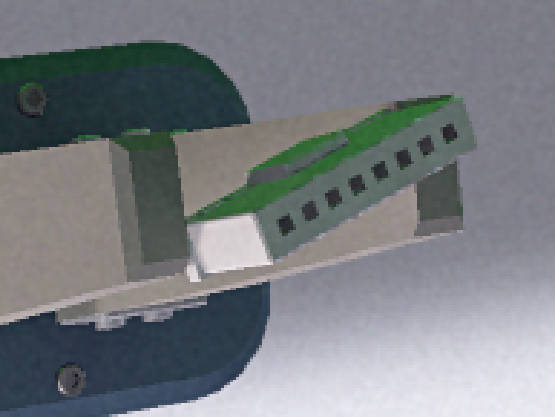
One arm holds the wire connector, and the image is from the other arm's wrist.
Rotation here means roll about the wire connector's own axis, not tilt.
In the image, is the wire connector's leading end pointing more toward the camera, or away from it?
toward
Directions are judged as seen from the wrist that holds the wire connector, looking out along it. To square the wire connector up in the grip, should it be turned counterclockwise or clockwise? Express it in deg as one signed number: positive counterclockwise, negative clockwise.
18
